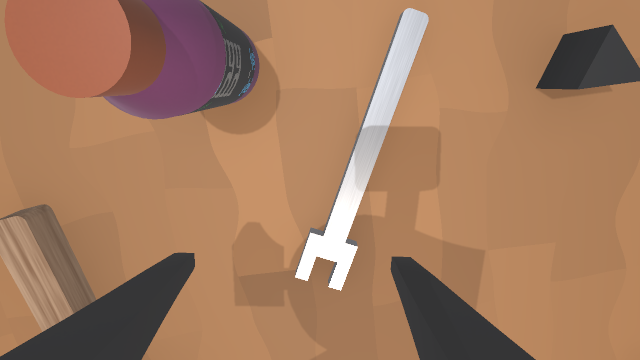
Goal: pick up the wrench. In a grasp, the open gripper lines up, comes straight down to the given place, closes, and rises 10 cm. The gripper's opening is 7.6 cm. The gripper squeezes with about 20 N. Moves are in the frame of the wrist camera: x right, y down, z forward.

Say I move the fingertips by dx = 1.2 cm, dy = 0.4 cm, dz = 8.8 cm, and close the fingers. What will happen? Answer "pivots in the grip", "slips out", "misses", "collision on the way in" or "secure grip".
secure grip

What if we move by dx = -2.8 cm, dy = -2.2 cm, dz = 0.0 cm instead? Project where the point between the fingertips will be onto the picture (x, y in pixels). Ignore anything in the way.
(221, 205)

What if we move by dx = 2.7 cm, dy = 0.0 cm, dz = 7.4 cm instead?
(347, 232)
